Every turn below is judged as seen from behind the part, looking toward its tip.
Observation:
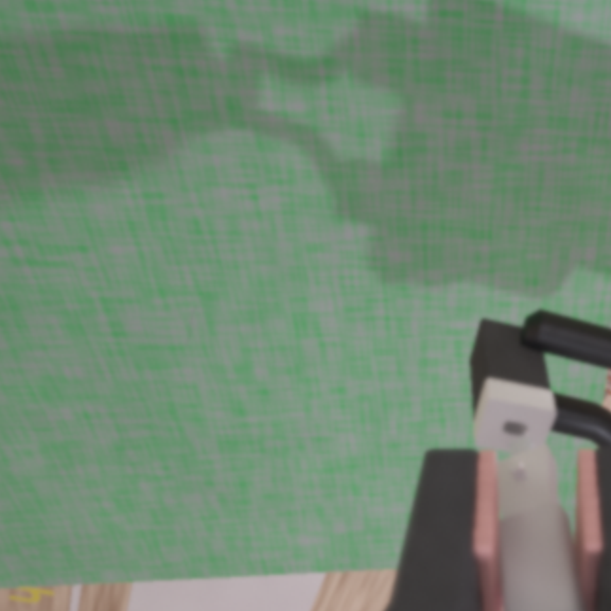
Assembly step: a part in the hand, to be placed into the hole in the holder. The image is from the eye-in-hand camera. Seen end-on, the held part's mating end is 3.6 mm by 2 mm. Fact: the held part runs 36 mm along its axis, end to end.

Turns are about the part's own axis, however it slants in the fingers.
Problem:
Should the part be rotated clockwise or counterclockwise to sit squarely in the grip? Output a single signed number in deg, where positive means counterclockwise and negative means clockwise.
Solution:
-21
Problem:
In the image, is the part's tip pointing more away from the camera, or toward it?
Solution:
away
